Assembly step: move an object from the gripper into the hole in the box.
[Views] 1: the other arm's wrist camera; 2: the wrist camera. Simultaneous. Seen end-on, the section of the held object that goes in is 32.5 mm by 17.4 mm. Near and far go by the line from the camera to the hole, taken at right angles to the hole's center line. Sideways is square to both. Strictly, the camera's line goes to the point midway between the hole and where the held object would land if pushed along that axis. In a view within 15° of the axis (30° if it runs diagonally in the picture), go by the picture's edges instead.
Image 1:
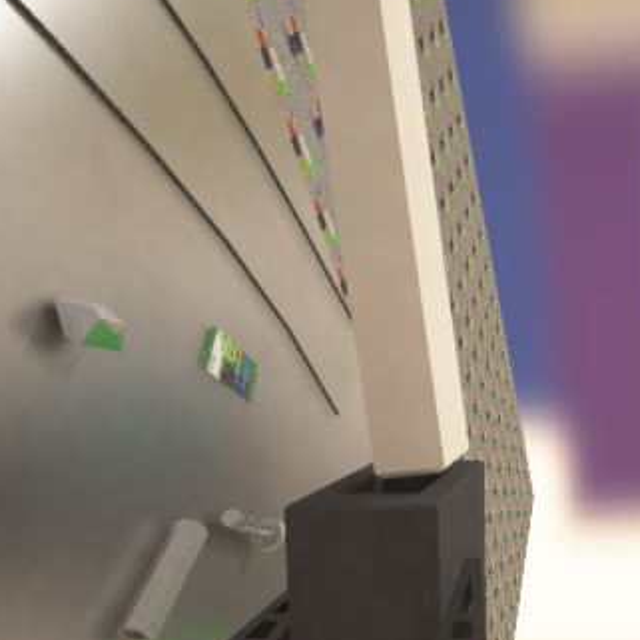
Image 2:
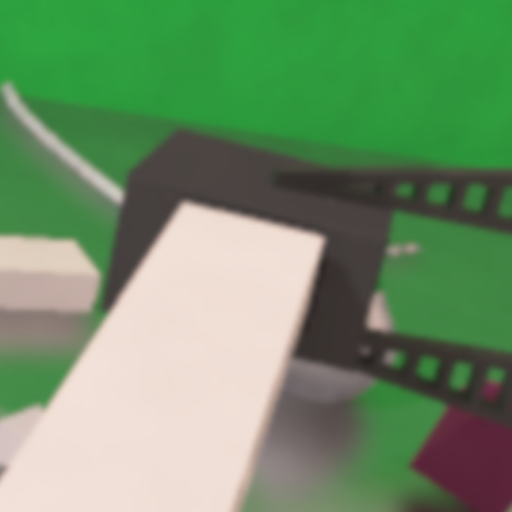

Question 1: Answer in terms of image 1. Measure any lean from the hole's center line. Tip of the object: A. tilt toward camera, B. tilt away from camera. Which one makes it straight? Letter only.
B

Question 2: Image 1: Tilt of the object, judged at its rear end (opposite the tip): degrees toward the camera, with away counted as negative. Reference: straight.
-2°

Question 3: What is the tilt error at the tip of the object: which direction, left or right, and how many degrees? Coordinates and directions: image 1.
Right, 6°

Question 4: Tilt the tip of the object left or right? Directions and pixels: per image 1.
Left

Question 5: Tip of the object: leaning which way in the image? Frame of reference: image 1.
Right

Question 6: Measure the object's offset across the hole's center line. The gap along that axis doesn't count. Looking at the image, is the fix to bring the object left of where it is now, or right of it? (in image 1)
The fix is to bring it left.

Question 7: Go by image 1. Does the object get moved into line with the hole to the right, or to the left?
left

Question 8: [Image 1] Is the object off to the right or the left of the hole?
It's off to the right.
